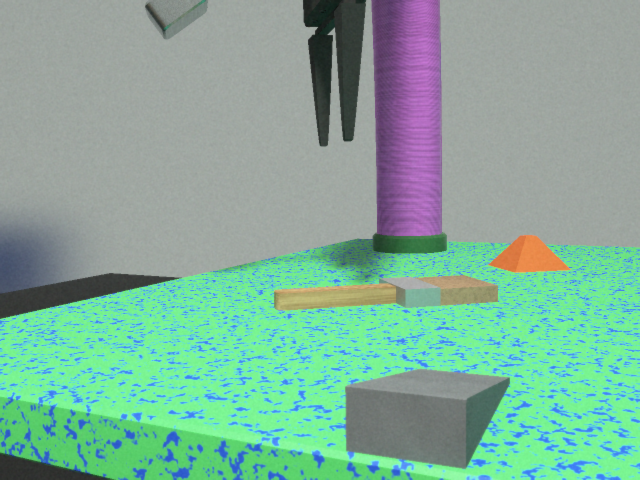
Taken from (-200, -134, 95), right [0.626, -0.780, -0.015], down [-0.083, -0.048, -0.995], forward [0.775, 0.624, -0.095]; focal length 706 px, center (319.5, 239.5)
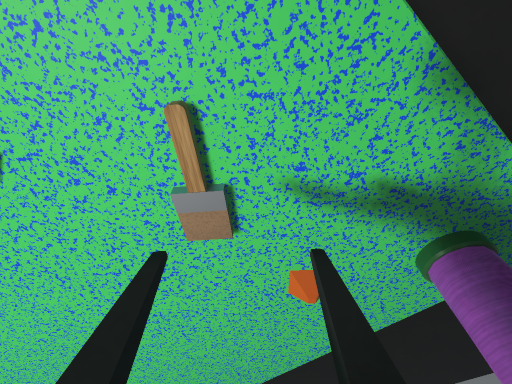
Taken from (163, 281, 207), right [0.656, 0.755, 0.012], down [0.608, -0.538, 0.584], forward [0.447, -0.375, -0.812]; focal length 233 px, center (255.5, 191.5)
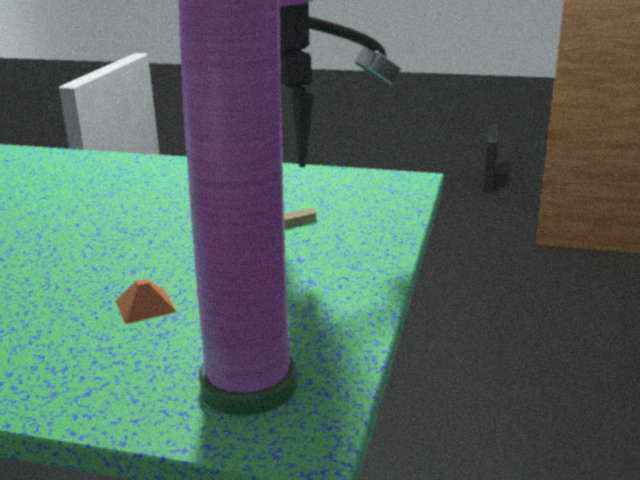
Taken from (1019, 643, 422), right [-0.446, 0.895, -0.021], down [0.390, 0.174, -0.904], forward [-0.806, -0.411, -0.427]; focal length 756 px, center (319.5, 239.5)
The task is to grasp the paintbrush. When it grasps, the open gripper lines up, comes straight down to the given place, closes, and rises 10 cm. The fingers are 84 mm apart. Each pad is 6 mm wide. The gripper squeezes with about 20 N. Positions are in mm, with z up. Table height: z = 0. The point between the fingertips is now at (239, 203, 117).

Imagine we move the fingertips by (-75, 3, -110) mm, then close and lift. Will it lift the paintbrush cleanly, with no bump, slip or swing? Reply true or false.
false
